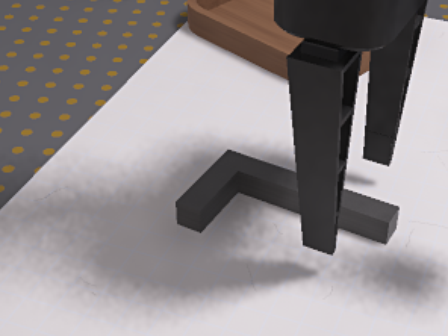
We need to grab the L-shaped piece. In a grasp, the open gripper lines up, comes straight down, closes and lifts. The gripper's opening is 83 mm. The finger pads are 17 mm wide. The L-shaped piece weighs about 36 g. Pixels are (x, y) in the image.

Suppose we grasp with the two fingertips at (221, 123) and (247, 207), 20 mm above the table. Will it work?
No.
